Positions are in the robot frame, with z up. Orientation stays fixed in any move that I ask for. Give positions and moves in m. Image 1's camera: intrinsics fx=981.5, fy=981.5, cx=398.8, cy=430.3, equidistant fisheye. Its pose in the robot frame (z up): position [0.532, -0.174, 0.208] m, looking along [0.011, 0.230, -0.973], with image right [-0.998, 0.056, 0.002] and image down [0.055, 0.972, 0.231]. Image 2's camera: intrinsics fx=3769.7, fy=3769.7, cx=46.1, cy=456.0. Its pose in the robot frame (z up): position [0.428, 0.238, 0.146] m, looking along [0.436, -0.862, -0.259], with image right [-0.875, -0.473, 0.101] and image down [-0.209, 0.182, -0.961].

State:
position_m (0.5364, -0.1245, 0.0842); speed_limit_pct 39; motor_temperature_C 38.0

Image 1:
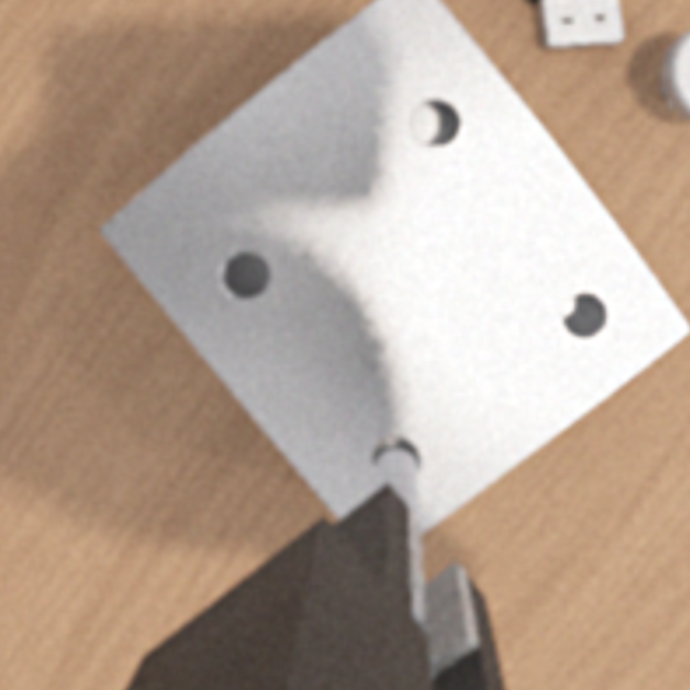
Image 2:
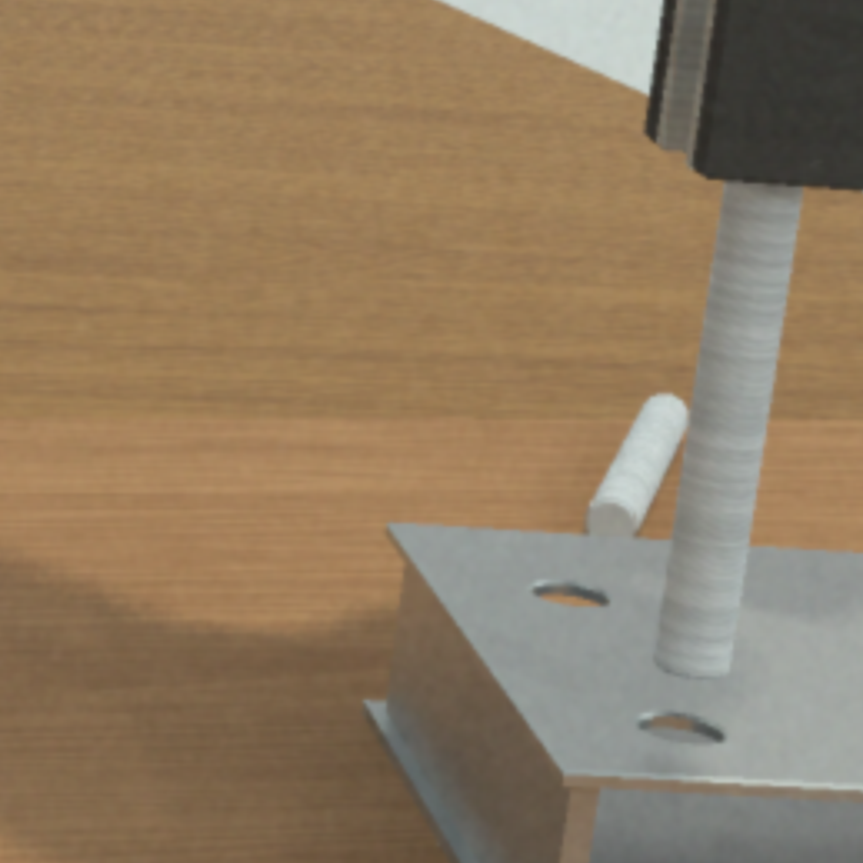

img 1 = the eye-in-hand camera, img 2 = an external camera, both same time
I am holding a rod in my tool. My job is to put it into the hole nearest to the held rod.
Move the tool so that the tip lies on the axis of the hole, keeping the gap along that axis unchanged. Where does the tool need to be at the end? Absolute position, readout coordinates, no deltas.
(0.5363, -0.1245, 0.0842)
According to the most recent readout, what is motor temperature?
38.0 C
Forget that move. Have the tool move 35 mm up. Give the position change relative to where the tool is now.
(0.0000, 0.0000, 0.0350)
